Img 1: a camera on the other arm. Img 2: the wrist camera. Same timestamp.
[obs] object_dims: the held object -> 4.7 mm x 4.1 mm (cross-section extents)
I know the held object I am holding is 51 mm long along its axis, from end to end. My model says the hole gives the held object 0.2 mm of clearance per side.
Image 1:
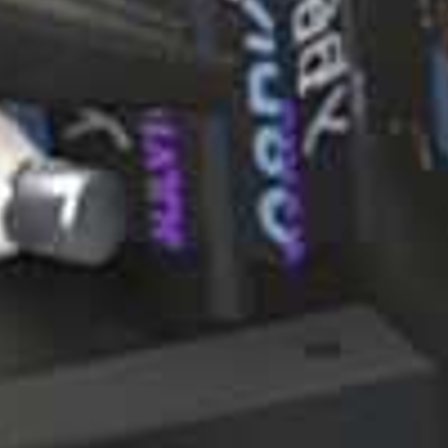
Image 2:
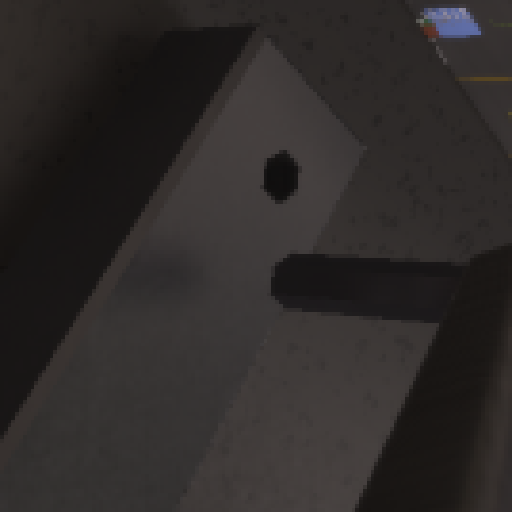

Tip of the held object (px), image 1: (232, 315)
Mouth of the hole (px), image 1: (322, 349)
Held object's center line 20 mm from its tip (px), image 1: (216, 137)
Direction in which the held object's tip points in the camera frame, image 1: [0.08, 0.90, 0.42]
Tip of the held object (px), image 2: (286, 280)
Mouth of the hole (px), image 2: (281, 176)
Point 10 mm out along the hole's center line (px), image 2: (359, 178)
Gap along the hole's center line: 6.6 mm
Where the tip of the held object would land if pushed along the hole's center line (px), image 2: (234, 276)
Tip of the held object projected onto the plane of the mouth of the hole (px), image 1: (237, 372)

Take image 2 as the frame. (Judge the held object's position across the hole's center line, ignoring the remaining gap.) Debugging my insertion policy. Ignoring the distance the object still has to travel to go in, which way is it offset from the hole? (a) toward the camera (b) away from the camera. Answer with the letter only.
a

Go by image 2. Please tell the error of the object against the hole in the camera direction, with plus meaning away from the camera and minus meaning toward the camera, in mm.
-4.6 mm
